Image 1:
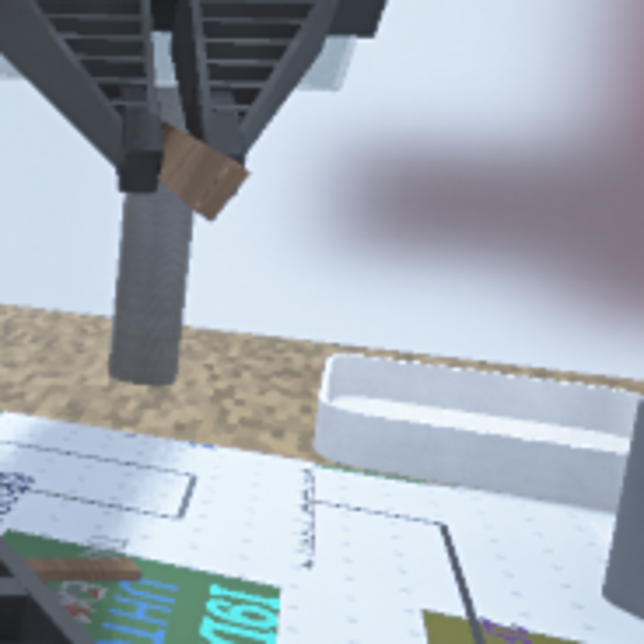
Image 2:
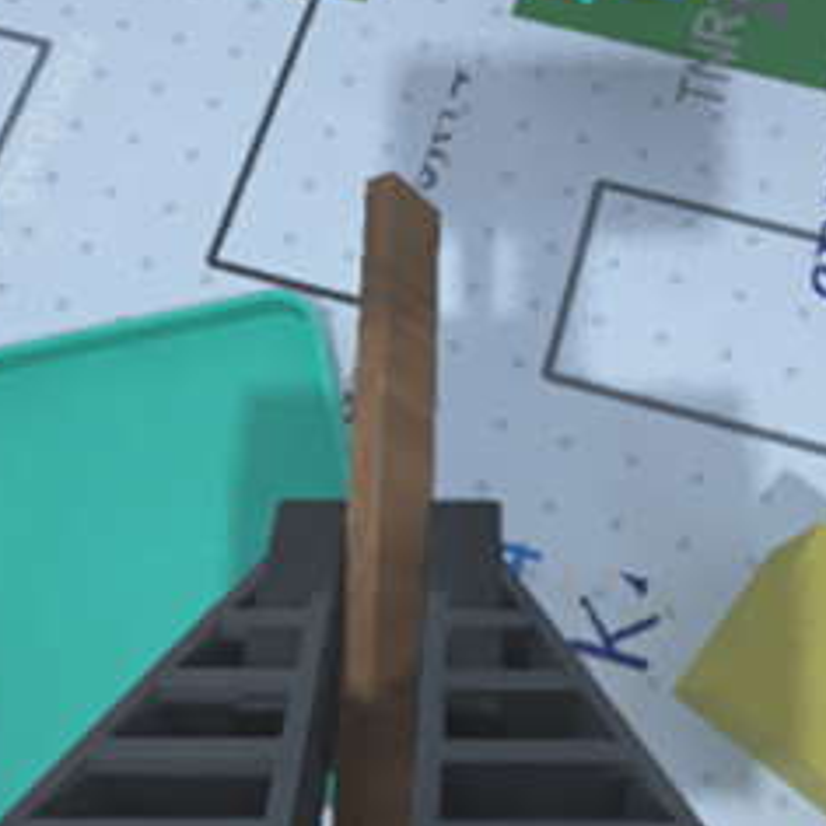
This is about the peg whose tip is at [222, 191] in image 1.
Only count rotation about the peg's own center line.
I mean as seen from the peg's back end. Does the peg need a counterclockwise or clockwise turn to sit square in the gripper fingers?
clockwise

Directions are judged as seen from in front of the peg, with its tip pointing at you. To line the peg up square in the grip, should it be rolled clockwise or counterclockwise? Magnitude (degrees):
counterclockwise, 31 degrees

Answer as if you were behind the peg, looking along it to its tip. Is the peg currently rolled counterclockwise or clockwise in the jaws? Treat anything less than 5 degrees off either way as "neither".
counterclockwise
